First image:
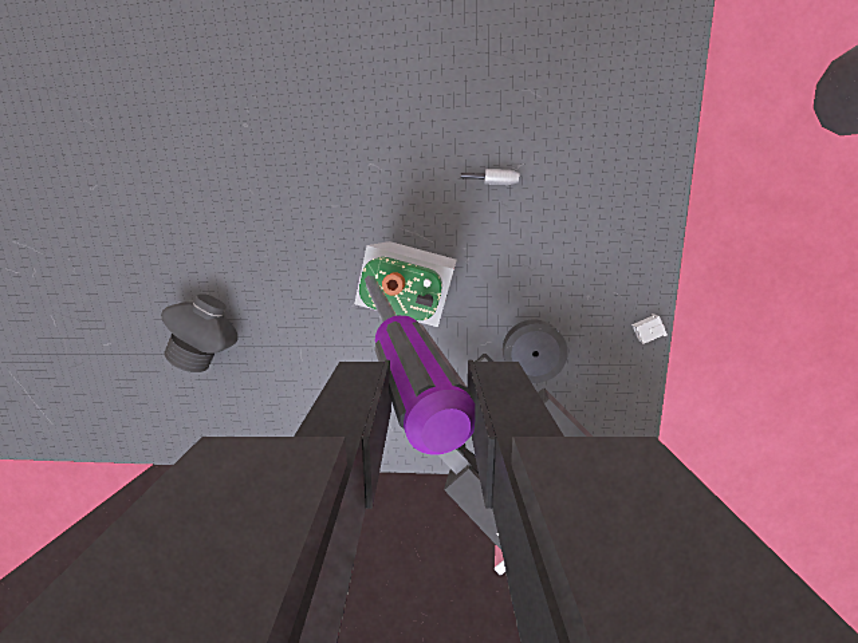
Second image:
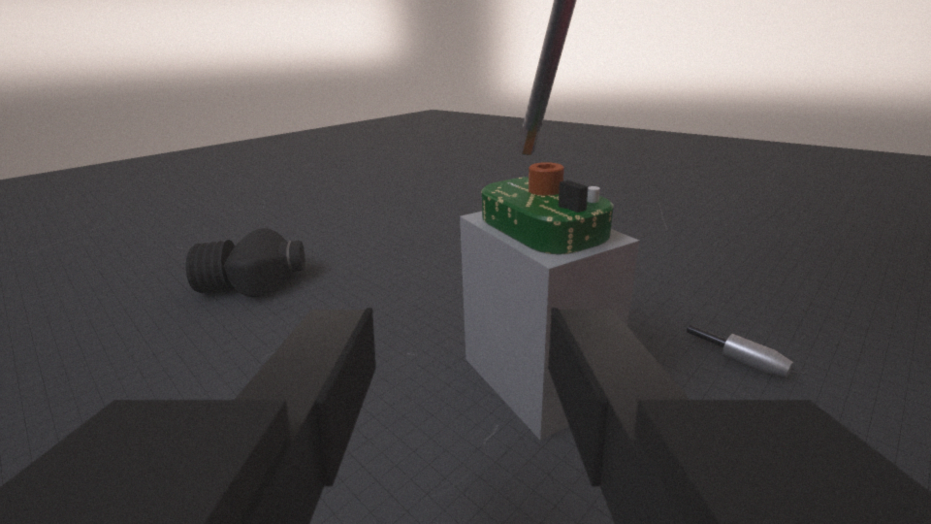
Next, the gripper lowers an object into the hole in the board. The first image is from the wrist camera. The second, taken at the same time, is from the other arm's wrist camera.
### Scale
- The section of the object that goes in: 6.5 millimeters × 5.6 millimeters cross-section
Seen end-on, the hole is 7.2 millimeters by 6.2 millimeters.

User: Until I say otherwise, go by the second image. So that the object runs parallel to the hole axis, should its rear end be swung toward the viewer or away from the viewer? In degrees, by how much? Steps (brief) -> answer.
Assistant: If it were straight, the object would be seen about 78° from end-on
It's seen about 60° from end-on
Its rear end leans 78 - 60 = 18° toward the viewer, so its tip points away from the viewer
So: Away, 18 deg

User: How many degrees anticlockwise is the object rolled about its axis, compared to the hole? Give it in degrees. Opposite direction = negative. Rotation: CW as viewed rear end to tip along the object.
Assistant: 1

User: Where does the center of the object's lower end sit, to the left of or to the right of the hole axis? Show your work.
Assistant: Tip at (525, 151), hole at (546, 166)
Gap along the axis ≈ 3.2 mm
Pushed straight in, it lands at (525, 160)
Its miss has a component of 21.4 px to the left
Scale that way ≈ 2.78 px/mm
Offset = 21.4 / 2.78 = 7.7 mm
So: Left

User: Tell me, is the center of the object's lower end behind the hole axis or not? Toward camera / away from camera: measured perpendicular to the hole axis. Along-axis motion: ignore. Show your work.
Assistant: The second image: tip at (525, 151), hole at (546, 166)
The first image: tip at (370, 280), hole at (392, 285)
Let g be the gap along the axis, d the offset away from the second image's camera, and s the offset to the right in the second image
s ≈ -7.7 mm
In the second image it looks 5.4 mm out along the axis: 0.97 g + 0.24 d + 0.01 s = 5.4
In the first image it looks -9.6 mm across the axis (down is positive): -1.0 d = -9.6
Solving: g = 3.3 mm, d = 9.6 mm
So: Yes

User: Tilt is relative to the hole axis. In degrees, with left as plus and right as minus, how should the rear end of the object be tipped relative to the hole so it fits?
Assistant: +12°

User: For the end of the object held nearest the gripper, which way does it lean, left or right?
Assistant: right
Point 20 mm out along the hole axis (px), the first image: (385, 290)
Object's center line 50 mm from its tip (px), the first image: (383, 307)
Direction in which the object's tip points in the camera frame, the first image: [-0.26, -0.34, 0.90]
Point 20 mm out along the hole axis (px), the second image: (548, 106)
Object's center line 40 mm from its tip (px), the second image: (555, 38)
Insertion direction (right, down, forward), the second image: [0.04, 0.90, 0.43]
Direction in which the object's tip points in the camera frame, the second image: [-0.13, 0.70, 0.70]
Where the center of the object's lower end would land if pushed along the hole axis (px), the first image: (371, 279)
